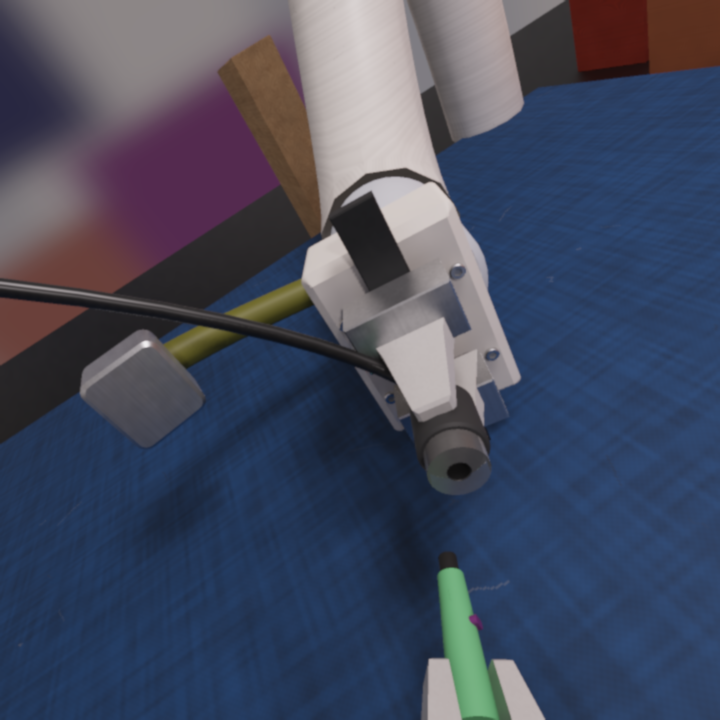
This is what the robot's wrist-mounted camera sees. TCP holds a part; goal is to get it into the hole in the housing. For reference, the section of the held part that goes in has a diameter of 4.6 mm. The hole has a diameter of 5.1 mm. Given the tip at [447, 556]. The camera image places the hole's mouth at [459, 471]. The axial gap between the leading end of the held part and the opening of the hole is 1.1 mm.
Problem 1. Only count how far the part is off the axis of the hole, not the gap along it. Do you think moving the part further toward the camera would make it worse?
No
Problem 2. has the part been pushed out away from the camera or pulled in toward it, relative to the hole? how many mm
pushed out away from the camera, 26.4 mm
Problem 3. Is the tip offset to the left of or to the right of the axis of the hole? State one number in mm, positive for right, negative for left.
-7.2
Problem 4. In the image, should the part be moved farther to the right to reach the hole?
Yes
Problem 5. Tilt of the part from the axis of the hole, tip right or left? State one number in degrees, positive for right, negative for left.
2
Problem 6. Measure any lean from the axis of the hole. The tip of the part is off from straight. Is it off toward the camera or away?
toward
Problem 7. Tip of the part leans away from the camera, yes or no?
No
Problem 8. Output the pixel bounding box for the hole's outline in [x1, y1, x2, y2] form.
[447, 463, 470, 480]
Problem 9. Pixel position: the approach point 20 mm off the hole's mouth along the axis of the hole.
[481, 549]
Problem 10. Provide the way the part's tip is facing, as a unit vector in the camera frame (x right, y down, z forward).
[0.02, -0.54, 0.84]
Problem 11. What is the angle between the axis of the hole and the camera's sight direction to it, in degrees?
45
